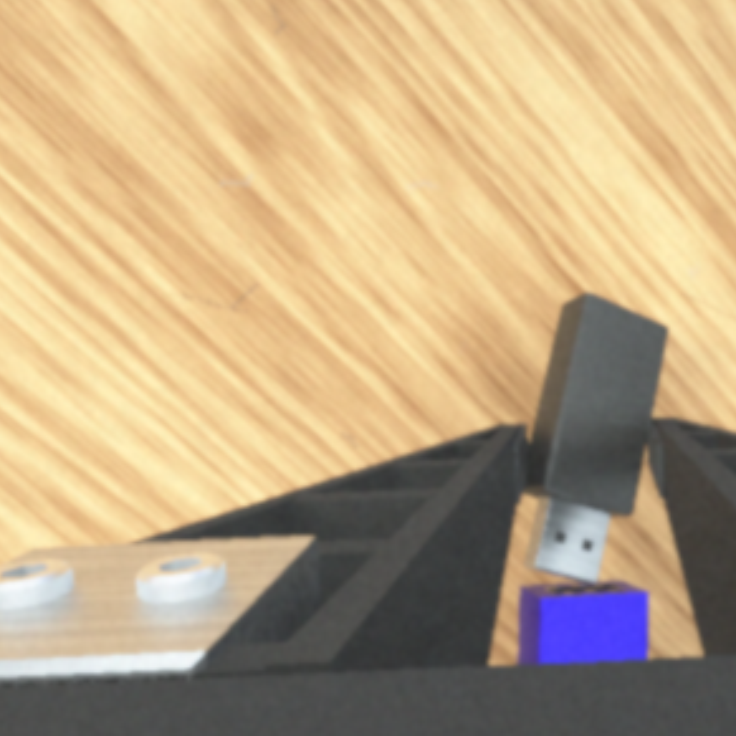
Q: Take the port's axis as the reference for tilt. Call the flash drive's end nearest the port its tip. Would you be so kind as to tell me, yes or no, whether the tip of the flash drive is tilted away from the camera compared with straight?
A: No
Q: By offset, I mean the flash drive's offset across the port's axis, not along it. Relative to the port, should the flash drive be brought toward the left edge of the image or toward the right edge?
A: It should be brought toward the right edge.
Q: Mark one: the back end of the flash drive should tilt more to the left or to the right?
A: left
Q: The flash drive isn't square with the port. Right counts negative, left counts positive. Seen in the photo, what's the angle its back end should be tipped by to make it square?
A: 10.8°
